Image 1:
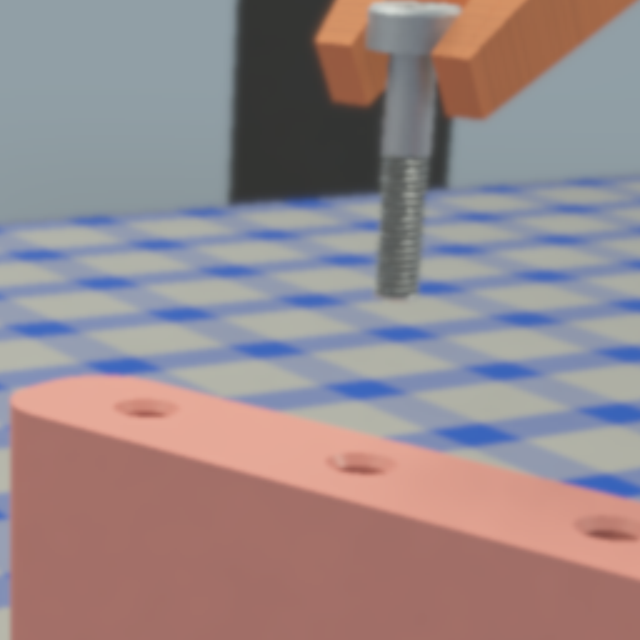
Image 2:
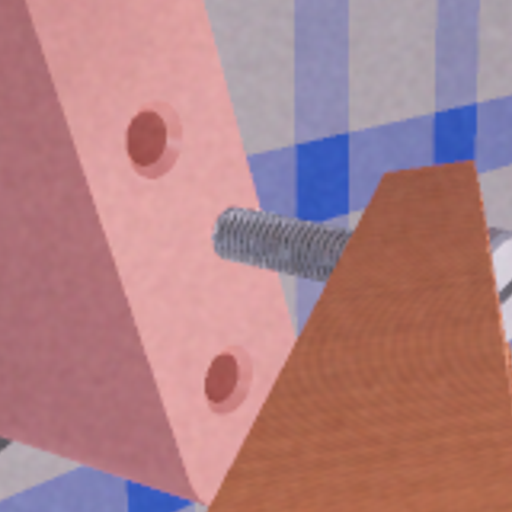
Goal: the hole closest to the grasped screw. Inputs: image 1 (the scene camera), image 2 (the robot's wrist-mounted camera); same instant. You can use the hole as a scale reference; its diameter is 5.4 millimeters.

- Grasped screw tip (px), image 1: (395, 296)
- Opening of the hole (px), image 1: (361, 463)
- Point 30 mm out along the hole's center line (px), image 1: (381, 167)
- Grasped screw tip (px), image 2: (229, 233)
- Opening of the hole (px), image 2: (154, 139)
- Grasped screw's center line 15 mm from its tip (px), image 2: (365, 261)
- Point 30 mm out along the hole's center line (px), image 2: (408, 183)
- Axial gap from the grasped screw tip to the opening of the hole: 15.7 mm
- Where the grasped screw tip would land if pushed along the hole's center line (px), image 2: (103, 206)
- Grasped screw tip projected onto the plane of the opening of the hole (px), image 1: (385, 442)
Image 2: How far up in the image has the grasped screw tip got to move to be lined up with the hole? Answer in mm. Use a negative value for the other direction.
7.1
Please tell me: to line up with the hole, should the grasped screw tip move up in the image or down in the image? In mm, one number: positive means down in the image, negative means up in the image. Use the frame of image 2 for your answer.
-7.1
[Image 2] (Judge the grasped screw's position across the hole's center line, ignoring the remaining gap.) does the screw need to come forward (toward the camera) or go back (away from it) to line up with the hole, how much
back, 5.0 mm
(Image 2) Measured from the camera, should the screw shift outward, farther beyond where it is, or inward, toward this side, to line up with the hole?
Outward
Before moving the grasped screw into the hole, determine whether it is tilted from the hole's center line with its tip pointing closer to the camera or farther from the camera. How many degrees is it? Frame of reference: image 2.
0 deg
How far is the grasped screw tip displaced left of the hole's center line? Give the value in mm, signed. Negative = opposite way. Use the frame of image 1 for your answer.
-2.3
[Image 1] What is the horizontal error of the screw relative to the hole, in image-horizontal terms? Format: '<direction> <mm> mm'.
right 2.3 mm
